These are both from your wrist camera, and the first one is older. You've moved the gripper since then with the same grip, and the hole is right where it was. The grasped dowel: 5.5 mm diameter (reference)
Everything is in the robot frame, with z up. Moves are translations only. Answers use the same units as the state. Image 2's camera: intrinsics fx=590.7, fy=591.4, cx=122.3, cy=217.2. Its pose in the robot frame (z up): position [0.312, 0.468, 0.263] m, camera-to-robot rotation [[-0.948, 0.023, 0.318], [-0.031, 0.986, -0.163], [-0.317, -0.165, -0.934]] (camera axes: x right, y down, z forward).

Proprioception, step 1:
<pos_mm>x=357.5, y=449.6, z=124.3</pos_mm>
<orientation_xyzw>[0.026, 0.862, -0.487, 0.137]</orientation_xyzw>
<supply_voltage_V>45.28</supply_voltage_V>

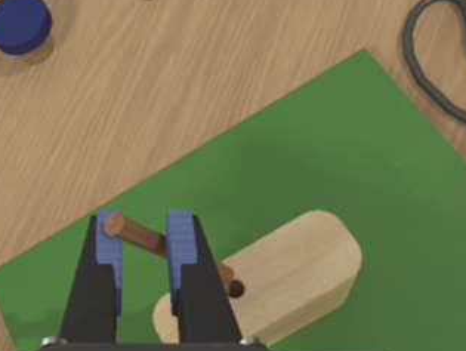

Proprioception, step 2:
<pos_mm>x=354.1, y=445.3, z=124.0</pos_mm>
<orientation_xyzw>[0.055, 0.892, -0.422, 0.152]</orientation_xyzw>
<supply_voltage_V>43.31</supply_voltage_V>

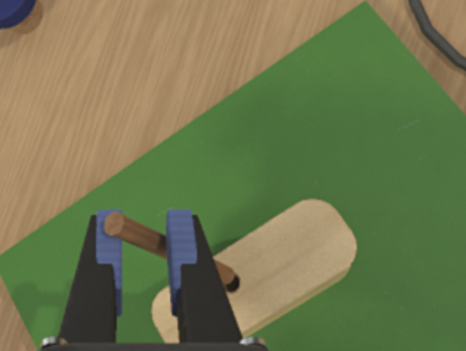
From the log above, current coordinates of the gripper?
x=354.1, y=445.3, z=124.0
